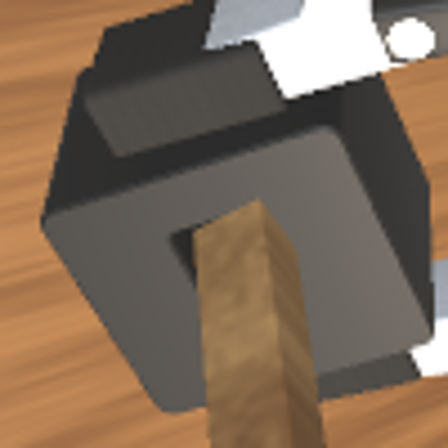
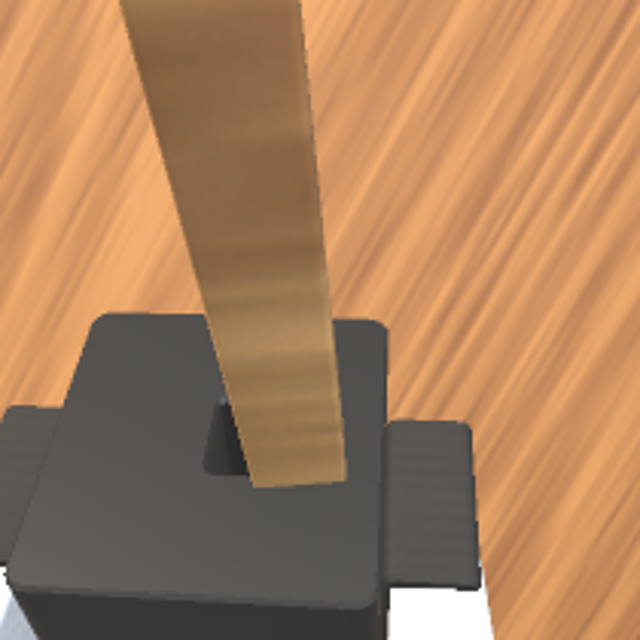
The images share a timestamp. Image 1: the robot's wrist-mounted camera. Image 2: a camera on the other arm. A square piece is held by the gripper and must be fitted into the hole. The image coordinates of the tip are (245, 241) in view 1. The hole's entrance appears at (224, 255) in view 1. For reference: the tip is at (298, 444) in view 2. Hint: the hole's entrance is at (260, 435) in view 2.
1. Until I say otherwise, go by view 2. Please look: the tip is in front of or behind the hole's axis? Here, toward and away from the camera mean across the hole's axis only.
in front
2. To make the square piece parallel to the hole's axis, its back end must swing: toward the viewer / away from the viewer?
away
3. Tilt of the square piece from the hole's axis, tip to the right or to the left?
right
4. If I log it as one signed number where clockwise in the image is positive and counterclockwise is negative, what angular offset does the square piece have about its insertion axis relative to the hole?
-6°
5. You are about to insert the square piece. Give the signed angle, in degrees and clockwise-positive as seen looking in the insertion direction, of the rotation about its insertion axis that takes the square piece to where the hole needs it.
+6°
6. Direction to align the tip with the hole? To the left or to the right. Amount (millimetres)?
3.4 mm left
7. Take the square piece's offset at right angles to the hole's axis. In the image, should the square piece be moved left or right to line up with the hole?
Left
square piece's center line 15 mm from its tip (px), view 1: (255, 334)
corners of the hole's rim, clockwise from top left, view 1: (168, 236), (246, 212), (279, 274), (203, 296)
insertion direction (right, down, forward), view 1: [0.01, -0.66, 0.75]
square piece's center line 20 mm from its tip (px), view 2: (271, 295)
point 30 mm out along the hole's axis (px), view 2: (227, 168)
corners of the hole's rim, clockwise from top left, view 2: (220, 398), (311, 401), (303, 475), (205, 471)
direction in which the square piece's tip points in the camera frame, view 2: [0.08, 0.57, 0.82]
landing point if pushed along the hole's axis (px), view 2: (300, 476)
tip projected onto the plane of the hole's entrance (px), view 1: (247, 214)
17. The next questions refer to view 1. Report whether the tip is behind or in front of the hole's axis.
in front
